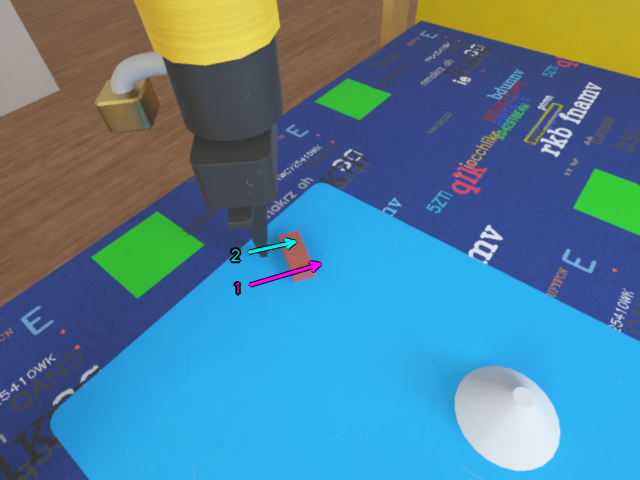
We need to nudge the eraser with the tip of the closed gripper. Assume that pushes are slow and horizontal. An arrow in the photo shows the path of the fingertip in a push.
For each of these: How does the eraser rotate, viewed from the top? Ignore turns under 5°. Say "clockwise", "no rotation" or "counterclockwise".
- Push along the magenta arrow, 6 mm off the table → counterclockwise
